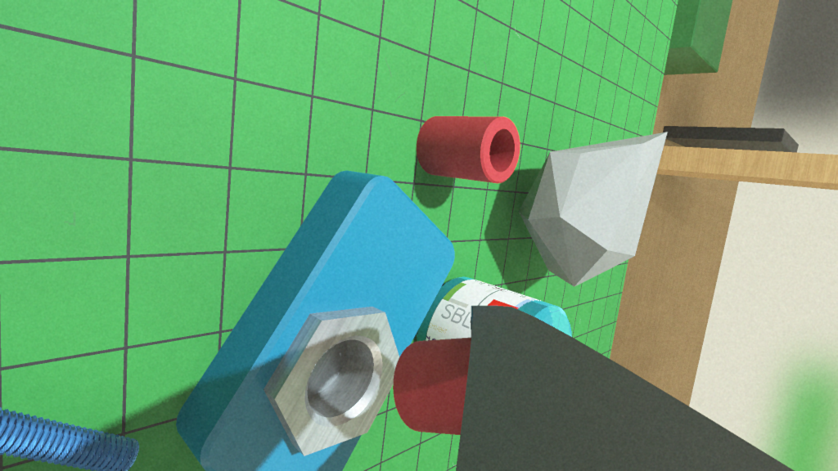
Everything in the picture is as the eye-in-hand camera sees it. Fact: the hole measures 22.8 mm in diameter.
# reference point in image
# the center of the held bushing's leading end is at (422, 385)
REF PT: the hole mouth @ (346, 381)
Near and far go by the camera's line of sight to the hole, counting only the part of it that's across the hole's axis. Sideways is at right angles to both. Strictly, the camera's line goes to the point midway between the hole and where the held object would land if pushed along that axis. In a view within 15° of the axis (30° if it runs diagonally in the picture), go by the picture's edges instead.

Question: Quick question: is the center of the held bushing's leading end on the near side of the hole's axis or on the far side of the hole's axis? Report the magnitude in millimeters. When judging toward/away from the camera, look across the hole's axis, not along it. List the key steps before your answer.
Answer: Leading end at (422, 385), hole at (346, 381)
Gap along the axis ≈ 23.0 mm
Pushed straight in, it lands at (365, 352)
Its miss has a component of 1.1 px to the far side
Scale that way ≈ 2.45 px/mm
Offset = 1.1 / 2.45 = 0.4 mm
=> 0.4 mm to the far side

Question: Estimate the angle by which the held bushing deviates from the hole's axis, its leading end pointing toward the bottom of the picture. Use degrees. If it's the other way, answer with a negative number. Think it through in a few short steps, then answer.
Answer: Leading end at (422, 385)
10 mm back along its center line: (454, 385)
If it were straight, that would be at (452, 402)
The difference has a component of 15.9 px toward the top of the picture
At about 4.32 px/mm, that's 15.9 / 4.32 = 3.7 mm
Its rear end leans asin(3.7 / 10) = 22° that way, so its leading end points toward the bottom of the picture
=> 22
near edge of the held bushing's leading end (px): (395, 369)
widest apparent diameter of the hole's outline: 86 px
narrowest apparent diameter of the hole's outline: 56 px
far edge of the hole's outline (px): (369, 394)
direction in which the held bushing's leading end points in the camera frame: [-0.77, 0.20, 0.61]
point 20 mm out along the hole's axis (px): (393, 413)
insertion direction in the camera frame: [-0.70, -0.19, 0.69]
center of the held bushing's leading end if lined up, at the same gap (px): (401, 419)
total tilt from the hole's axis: 23 degrees
